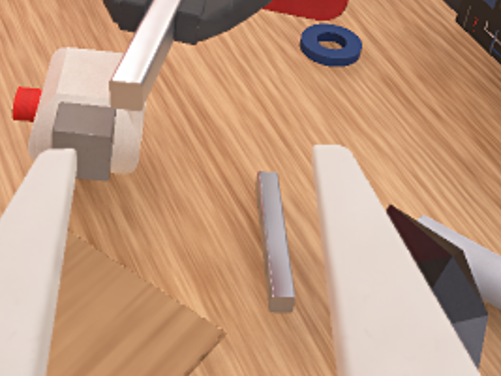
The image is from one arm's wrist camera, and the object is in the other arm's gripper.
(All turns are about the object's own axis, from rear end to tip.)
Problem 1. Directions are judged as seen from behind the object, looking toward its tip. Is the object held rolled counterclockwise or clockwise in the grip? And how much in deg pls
Clockwise, 5.8°
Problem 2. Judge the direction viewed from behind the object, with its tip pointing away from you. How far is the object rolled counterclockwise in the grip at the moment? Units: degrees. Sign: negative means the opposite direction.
-5.8
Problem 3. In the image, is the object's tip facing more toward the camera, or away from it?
Toward
